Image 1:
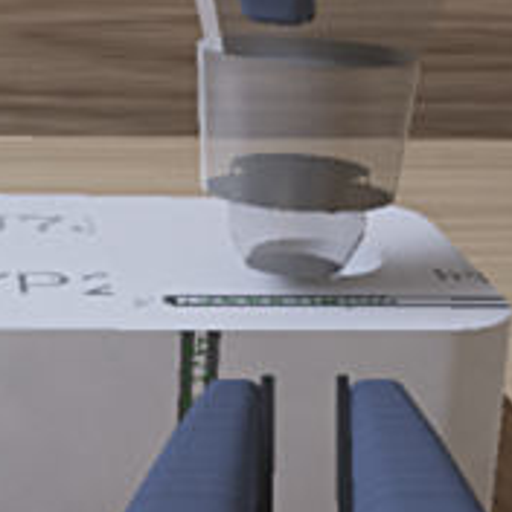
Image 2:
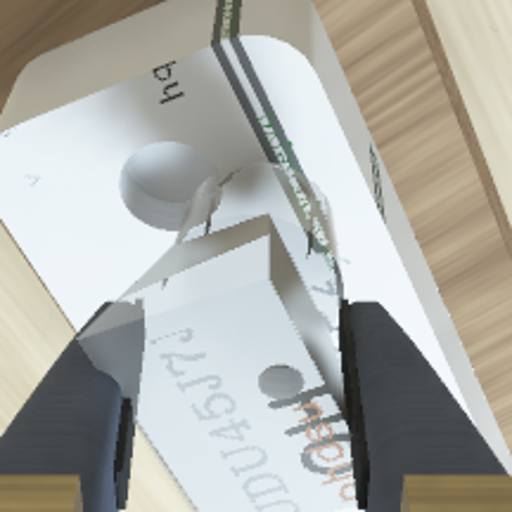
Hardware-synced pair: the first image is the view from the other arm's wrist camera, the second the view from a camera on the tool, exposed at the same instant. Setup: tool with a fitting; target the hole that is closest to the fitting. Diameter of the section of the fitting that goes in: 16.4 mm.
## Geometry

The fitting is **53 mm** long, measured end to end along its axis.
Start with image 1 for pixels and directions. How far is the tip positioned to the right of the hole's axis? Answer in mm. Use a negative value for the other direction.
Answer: -2.7

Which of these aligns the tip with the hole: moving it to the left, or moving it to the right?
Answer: right

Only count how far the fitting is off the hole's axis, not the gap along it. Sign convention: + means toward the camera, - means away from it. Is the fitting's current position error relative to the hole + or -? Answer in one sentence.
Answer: The error is +.

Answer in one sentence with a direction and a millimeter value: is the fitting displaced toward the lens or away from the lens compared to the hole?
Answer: It is displaced 14.8 mm toward the lens.
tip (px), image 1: (293, 264)
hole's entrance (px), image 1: (315, 256)
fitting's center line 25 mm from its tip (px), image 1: (309, 54)
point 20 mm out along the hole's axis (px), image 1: (326, 101)
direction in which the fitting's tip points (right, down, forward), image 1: [-0.07, 0.96, 0.28]
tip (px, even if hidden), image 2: (263, 196)
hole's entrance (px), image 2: (170, 187)
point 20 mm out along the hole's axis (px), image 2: (159, 257)
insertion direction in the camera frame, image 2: [0.04, -0.58, 0.82]
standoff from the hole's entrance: 3.0 mm
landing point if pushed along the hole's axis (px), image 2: (264, 186)
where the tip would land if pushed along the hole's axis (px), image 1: (291, 288)
